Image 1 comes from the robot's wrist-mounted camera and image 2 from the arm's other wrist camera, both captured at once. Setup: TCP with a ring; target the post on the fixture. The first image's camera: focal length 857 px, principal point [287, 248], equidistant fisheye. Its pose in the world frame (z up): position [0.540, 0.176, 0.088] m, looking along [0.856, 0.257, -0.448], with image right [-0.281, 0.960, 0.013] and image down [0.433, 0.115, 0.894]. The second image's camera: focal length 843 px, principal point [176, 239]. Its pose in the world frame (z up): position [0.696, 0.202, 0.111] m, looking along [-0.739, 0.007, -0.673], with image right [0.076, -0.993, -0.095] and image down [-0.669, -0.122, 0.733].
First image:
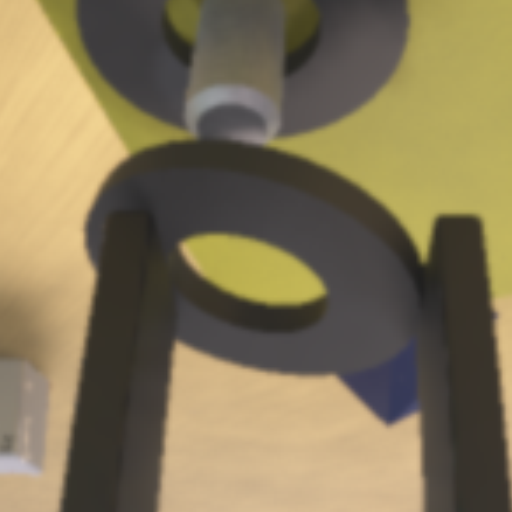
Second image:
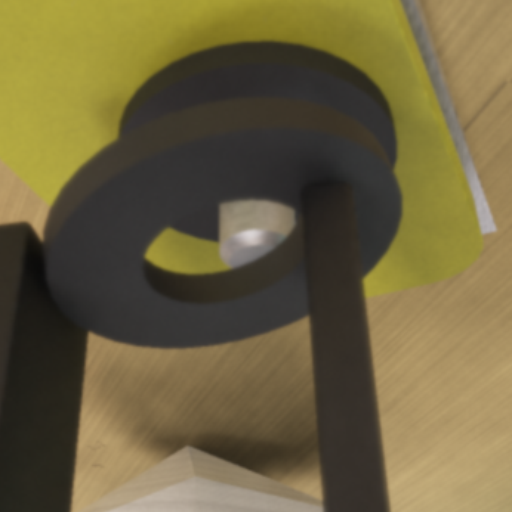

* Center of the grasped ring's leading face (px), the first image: [256, 257]
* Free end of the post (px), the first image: [231, 128]
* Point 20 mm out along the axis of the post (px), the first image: [217, 289]
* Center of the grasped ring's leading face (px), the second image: [218, 225]
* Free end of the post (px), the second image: [258, 260]
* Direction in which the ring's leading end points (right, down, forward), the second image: [-0.19, -0.79, 0.59]
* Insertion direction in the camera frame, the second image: [0.03, -0.82, 0.57]
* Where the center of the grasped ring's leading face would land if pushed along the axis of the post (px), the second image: [218, 188]
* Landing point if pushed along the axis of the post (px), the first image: [258, 220]
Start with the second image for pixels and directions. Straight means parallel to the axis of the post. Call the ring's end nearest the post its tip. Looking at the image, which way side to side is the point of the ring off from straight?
Left
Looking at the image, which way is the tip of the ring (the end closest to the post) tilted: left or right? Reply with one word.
left
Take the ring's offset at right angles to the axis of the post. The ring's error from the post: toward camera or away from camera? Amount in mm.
Toward camera, 15.6 mm.
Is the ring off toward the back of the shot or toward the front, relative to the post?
Toward the front
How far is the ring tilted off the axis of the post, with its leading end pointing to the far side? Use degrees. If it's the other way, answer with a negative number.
1
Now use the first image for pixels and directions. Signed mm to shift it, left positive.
3.8 mm
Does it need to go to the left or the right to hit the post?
left
